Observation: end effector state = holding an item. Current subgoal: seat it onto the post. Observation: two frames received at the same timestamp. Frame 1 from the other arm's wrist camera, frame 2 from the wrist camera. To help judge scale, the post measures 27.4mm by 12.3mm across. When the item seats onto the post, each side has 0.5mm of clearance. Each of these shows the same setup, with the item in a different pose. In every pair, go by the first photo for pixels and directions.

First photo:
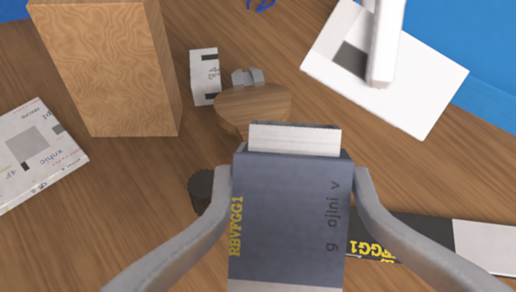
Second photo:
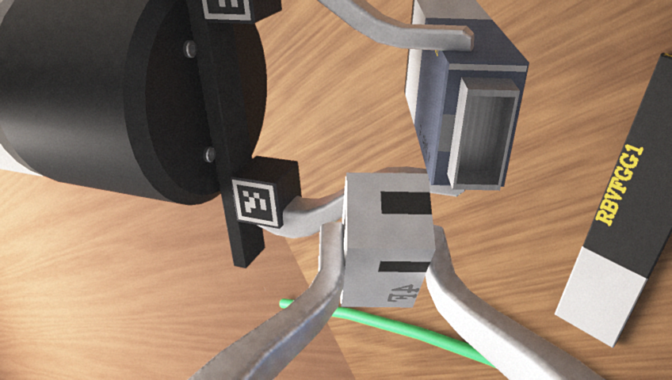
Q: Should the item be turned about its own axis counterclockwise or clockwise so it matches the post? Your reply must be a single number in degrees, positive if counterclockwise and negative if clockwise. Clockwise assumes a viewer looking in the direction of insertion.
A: 0
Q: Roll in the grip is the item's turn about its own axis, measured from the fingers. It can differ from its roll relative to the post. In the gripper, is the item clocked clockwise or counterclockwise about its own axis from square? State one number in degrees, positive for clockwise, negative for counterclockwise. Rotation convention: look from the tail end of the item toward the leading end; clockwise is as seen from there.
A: 0
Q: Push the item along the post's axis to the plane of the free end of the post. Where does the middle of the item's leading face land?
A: x=352, y=140
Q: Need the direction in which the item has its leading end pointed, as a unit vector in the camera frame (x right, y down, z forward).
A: [-0.51, 0.85, 0.17]

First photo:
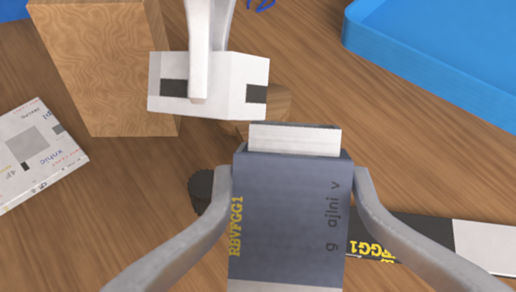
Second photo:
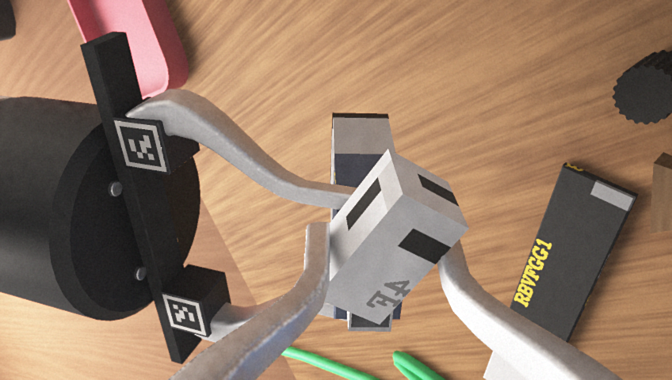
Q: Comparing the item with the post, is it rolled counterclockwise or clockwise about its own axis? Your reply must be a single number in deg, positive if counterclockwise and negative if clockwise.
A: -32
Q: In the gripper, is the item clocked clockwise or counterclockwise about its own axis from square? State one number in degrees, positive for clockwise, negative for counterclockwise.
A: 32
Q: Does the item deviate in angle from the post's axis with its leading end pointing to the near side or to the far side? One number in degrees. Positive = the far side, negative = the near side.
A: -4
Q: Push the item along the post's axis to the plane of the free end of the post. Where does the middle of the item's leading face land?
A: x=204, y=119
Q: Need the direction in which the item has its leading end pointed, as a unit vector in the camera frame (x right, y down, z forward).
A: [-0.07, 0.99, 0.10]

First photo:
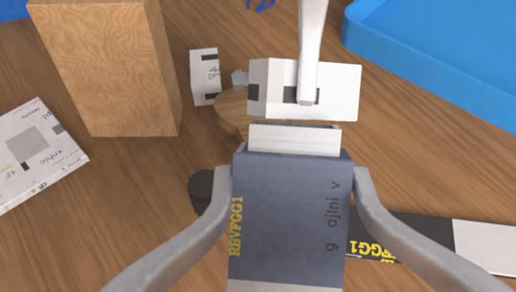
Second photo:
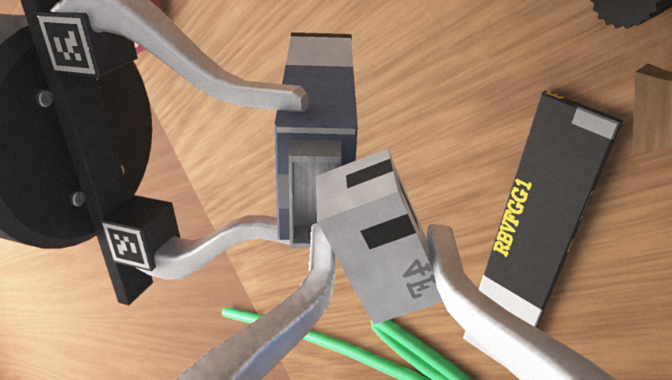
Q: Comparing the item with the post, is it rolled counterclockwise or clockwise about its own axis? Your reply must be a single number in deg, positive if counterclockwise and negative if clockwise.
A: 25
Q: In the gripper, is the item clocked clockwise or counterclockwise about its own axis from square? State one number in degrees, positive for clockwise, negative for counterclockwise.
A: -25
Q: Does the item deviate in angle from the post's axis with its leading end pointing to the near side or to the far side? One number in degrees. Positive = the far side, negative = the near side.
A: -2
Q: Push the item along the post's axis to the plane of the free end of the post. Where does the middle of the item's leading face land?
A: x=300, y=119
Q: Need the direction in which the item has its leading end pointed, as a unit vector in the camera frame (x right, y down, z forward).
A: [-0.06, 0.99, 0.13]

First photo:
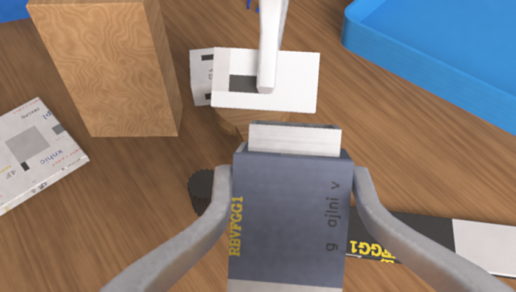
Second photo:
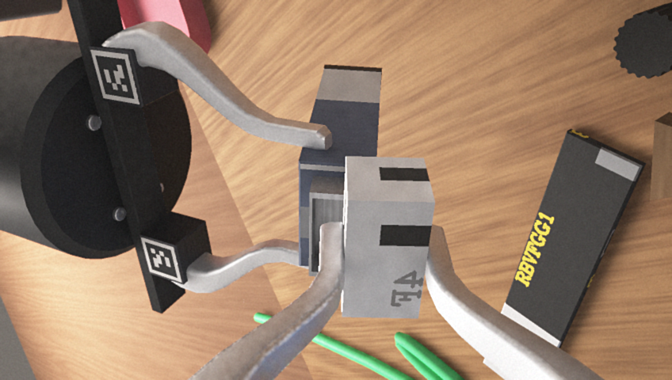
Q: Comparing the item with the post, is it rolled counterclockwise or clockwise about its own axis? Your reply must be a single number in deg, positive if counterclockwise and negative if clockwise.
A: 0
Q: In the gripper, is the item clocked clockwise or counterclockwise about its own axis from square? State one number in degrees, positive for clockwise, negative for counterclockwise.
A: 0
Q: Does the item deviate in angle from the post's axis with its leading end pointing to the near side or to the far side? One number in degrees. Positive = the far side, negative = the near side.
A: -5
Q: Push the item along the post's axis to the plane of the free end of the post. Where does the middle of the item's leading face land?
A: x=263, y=118
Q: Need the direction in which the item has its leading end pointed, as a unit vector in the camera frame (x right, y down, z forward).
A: [-0.06, 0.99, 0.08]

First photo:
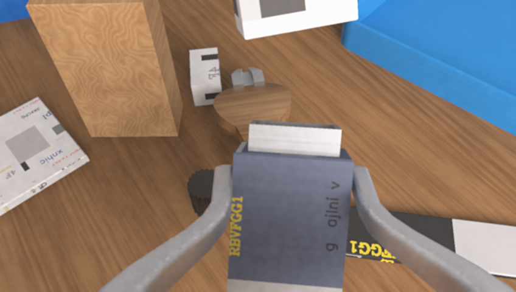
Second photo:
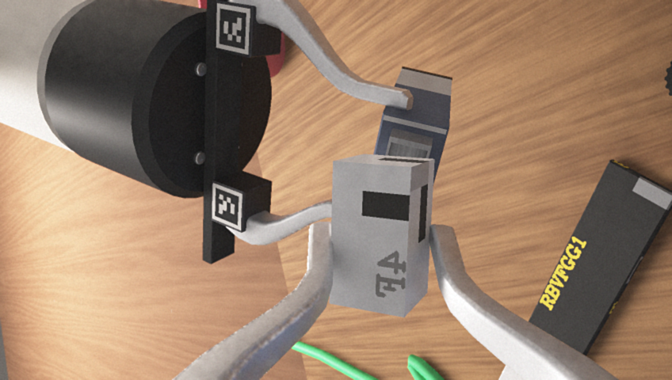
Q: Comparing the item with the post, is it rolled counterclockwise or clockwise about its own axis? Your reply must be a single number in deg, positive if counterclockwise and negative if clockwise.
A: 13
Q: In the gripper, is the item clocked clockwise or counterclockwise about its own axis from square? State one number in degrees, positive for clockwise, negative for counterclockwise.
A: 0
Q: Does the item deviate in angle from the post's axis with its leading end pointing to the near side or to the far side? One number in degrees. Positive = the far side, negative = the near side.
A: 17
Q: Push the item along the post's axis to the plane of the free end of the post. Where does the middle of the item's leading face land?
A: x=288, y=123
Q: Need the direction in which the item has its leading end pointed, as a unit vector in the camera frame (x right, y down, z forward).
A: [0.14, 0.89, 0.42]
